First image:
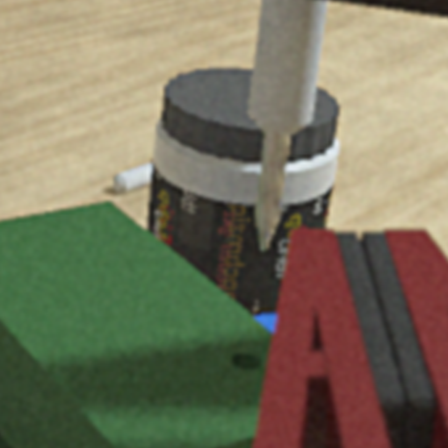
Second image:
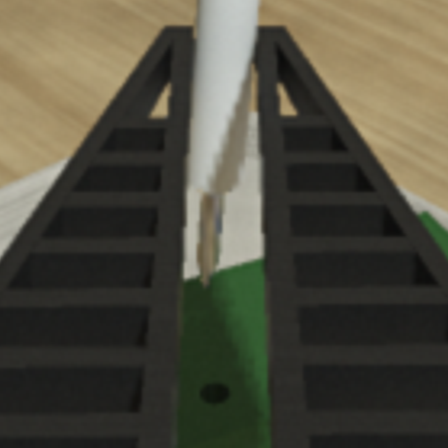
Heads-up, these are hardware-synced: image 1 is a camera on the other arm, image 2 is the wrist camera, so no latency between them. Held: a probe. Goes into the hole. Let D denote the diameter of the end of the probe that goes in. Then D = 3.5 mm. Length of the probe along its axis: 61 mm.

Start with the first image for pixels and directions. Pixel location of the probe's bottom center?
(263, 249)

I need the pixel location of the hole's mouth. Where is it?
(246, 361)

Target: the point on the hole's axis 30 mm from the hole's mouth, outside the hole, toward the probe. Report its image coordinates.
(270, 180)

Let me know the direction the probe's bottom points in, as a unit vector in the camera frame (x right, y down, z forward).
[-0.09, 0.93, 0.35]

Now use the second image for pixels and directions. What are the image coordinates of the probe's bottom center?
(205, 288)

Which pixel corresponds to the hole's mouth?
(214, 393)

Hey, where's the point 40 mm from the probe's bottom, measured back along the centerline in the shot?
(223, 56)

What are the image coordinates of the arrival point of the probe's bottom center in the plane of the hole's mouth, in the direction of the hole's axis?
(205, 392)

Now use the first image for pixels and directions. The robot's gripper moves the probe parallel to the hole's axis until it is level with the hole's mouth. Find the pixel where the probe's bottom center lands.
(247, 366)

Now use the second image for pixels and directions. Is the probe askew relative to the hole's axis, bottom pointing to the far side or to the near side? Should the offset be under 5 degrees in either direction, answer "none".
none

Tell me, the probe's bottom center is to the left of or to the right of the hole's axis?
Left

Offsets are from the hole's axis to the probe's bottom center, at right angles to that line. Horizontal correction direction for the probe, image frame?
right

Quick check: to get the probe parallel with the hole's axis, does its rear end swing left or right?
Left

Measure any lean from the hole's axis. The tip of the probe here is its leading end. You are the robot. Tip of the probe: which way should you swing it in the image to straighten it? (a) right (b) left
a
